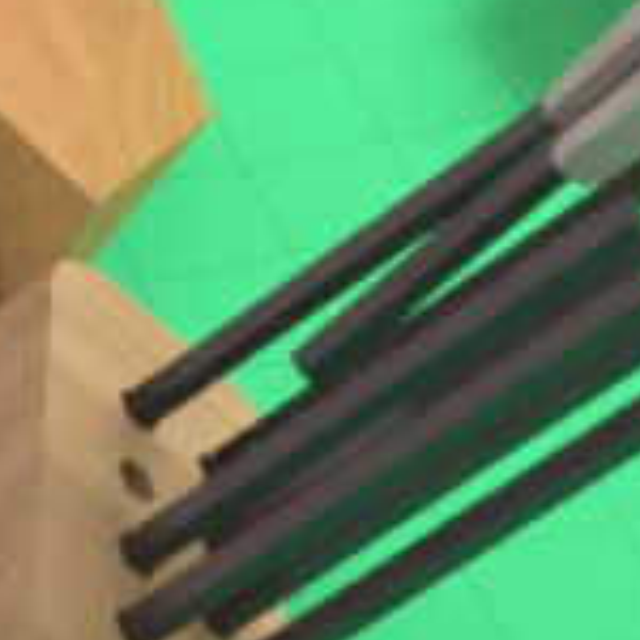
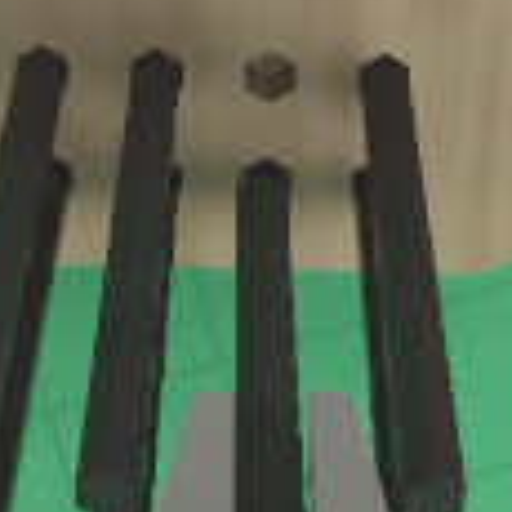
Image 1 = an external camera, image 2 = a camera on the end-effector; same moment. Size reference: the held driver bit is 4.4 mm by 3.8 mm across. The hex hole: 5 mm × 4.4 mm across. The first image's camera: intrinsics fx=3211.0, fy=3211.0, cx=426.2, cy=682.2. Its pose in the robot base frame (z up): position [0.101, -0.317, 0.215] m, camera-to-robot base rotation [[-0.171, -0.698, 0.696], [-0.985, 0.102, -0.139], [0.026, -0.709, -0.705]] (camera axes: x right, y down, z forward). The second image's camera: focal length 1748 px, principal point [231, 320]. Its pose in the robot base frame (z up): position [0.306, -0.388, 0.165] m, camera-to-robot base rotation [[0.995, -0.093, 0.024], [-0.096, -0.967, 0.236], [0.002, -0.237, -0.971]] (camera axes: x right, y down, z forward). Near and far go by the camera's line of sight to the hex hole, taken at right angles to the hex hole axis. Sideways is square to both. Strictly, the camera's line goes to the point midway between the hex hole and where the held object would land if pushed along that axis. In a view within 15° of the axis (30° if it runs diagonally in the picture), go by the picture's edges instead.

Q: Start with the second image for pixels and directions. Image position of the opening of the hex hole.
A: [270, 77]
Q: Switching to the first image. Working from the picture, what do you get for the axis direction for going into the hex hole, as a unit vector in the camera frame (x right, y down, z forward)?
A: [-0.77, 0.48, 0.42]
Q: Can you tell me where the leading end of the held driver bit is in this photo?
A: [306, 369]
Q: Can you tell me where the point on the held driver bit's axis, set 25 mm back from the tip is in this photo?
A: [517, 193]
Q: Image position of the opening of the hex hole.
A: [136, 481]
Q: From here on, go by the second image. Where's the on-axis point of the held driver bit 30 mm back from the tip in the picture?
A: [267, 417]
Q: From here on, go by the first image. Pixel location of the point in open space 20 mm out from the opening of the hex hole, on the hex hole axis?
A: [307, 363]
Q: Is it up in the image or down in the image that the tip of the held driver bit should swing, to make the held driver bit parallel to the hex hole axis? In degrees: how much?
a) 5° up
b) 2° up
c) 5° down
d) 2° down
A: a
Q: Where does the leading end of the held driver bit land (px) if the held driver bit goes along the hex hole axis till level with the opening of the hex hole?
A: [136, 486]
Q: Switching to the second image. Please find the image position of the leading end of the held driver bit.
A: [260, 198]
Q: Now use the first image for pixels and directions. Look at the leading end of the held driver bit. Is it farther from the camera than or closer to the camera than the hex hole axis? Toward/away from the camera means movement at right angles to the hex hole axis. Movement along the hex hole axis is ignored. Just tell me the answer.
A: Closer
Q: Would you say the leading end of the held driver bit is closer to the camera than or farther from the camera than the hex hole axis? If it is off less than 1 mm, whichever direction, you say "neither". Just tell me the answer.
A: neither
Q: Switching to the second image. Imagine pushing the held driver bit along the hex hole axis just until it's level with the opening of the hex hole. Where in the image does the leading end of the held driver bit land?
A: [261, 76]
